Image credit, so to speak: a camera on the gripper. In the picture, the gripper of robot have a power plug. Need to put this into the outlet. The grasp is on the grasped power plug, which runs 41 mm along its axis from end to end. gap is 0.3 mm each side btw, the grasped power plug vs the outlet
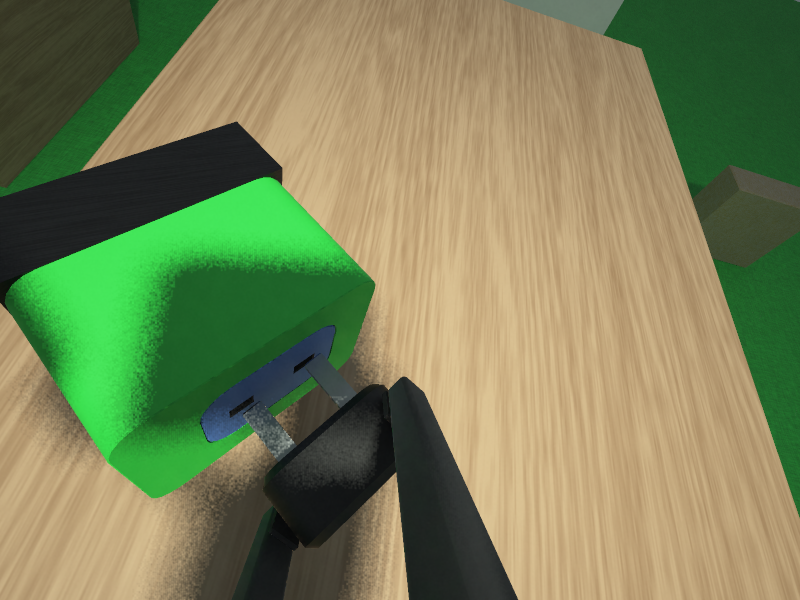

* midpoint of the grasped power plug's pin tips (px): [283, 383]
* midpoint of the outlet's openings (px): [274, 384]
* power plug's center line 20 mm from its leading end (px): [325, 435]
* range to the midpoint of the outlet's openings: 14.3 cm
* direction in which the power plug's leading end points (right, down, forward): [-0.68, -0.70, 0.24]
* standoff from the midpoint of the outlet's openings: 0.18 cm
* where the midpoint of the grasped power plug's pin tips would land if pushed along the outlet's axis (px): [279, 379]
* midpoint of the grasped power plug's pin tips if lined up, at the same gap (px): [277, 388]

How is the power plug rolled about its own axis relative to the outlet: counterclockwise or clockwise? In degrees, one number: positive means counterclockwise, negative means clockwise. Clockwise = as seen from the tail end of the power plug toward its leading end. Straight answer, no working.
12

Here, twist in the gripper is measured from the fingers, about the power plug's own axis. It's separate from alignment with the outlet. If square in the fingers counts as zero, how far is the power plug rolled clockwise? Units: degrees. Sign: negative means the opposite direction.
28

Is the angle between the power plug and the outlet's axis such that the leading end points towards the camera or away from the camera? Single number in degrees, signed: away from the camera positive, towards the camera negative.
0
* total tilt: 0°
